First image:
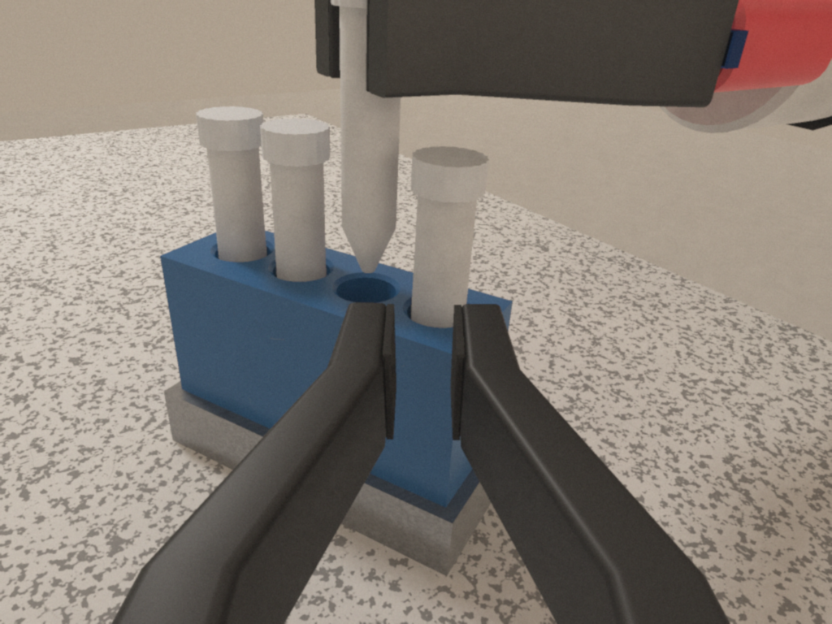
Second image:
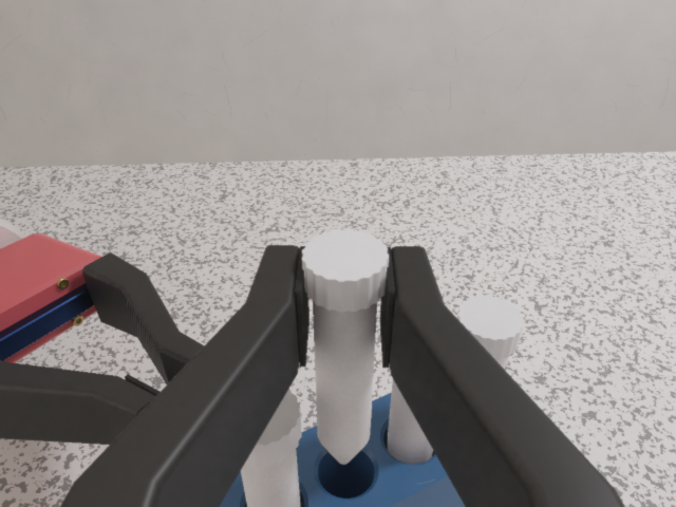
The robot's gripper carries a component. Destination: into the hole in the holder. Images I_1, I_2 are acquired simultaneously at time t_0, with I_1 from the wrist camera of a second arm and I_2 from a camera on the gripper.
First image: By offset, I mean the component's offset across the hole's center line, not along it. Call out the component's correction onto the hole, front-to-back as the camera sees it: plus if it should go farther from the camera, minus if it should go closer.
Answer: +1 mm

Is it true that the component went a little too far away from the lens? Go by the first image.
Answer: No
